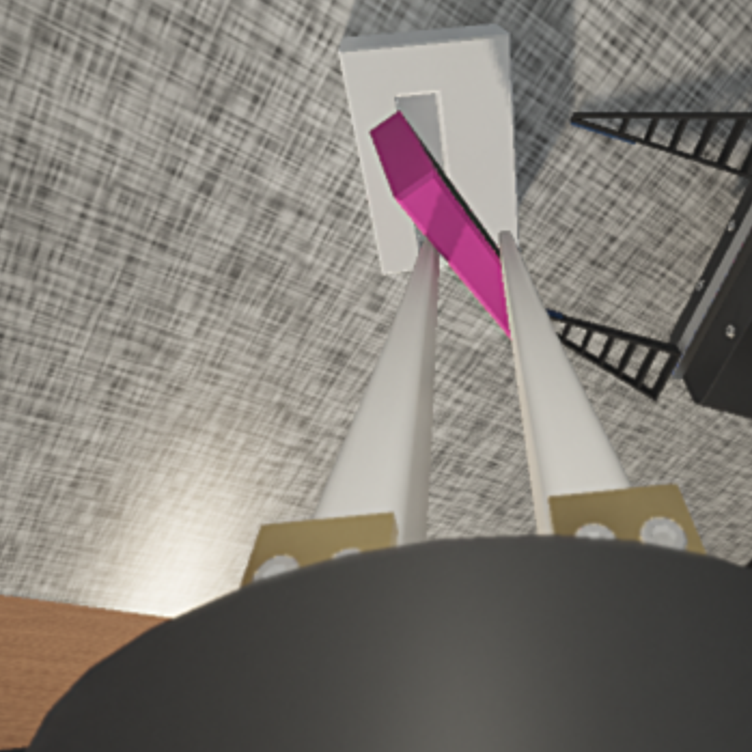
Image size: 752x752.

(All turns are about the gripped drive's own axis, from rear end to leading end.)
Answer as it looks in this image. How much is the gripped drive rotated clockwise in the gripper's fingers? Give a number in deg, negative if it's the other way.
-27
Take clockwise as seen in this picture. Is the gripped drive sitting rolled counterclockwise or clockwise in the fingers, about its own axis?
Counterclockwise
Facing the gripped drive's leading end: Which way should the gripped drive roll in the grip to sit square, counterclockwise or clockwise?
Counterclockwise
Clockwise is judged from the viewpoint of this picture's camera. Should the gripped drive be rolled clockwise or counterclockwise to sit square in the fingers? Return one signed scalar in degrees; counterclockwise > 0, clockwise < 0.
-27
